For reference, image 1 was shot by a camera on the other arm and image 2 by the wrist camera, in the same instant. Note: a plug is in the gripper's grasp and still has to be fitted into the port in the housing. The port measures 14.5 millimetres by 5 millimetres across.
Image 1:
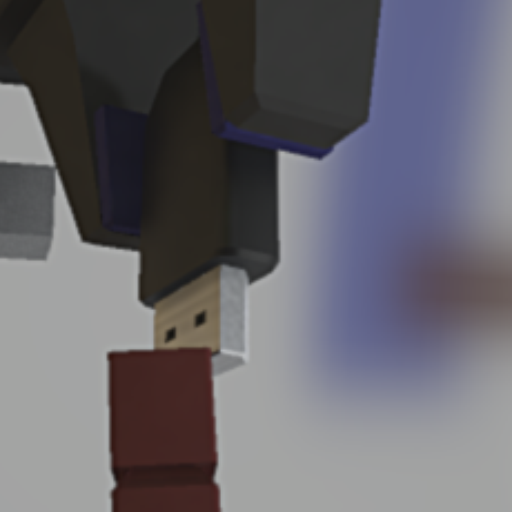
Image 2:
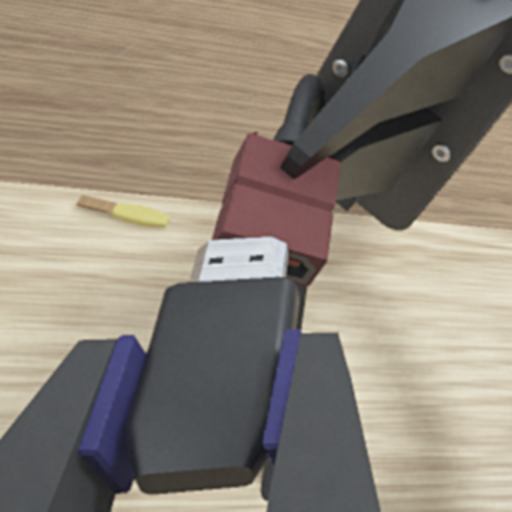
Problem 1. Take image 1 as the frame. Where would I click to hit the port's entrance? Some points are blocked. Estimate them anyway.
(160, 377)
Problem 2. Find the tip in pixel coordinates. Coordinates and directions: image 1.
(203, 371)
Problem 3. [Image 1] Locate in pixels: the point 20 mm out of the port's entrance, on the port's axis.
(152, 187)
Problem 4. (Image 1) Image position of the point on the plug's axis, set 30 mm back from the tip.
(207, 108)
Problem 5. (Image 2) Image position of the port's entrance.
(267, 260)
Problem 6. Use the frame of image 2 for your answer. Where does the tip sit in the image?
(242, 247)
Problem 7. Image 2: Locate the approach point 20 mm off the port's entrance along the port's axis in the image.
(244, 373)
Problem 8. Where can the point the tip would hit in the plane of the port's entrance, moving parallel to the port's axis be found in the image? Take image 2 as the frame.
(245, 237)
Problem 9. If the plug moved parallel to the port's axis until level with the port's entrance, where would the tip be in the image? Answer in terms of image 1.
(204, 389)
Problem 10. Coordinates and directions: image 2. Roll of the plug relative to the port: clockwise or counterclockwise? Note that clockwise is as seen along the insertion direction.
counterclockwise
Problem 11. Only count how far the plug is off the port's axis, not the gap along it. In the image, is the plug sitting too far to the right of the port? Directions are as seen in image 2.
No
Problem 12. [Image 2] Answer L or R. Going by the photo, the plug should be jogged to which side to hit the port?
R
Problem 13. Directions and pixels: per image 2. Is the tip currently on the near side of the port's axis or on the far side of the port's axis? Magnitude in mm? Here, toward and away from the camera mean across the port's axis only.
near side, 5.4 mm
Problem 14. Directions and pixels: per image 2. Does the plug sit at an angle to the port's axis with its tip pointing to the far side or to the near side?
far side
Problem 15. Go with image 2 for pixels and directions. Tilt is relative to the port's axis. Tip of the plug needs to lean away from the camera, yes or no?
No
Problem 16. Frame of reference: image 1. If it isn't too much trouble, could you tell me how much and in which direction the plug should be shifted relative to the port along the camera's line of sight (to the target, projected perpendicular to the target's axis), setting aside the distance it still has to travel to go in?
5.5 mm toward the camera
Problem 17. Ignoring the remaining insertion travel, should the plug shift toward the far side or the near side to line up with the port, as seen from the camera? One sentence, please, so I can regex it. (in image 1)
It should shift toward the near side.
